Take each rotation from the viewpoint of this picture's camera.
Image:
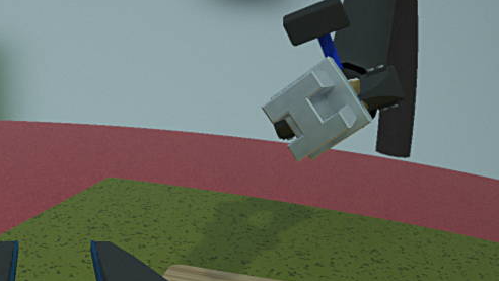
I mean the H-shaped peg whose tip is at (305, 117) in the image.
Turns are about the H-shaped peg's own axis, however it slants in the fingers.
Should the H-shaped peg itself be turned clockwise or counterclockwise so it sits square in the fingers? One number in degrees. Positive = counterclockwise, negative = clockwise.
-15
